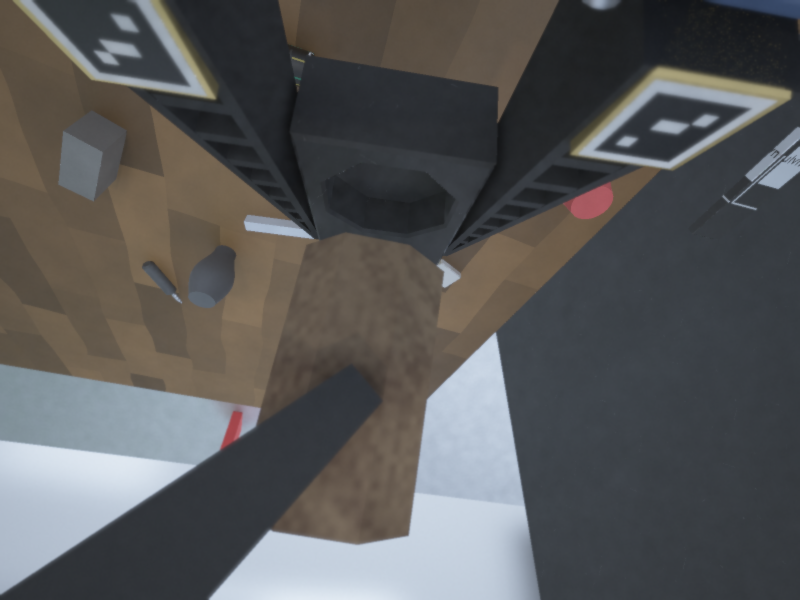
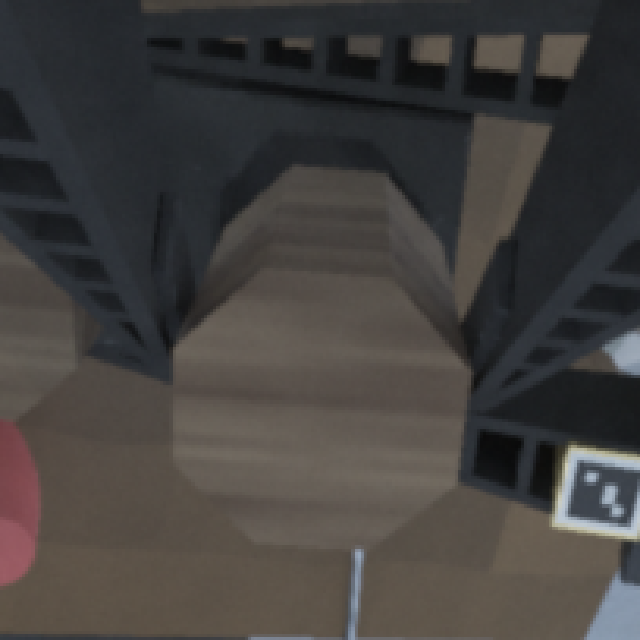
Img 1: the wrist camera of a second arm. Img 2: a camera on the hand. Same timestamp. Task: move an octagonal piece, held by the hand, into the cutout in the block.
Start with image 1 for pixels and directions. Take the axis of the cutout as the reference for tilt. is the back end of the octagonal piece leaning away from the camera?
no

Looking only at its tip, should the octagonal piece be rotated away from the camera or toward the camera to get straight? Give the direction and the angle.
Toward the camera, 3.3°

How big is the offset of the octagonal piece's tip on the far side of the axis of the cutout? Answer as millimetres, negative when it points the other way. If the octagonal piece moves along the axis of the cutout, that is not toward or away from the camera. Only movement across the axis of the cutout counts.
-4.1

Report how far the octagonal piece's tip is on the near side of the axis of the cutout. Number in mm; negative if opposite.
+4.1

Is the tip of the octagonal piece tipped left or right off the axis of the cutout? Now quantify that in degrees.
right, 4.2°
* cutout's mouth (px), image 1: (388, 207)
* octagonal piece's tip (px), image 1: (374, 269)
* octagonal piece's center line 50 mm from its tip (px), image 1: (332, 479)
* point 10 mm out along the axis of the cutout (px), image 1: (384, 238)
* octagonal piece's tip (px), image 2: (331, 281)
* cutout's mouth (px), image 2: (318, 246)
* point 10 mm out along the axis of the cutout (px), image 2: (312, 265)
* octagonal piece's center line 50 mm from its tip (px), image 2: (321, 398)
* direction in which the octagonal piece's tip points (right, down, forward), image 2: [-0.01, -0.51, 0.86]
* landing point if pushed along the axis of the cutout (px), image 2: (342, 238)
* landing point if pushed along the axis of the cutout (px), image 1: (383, 198)
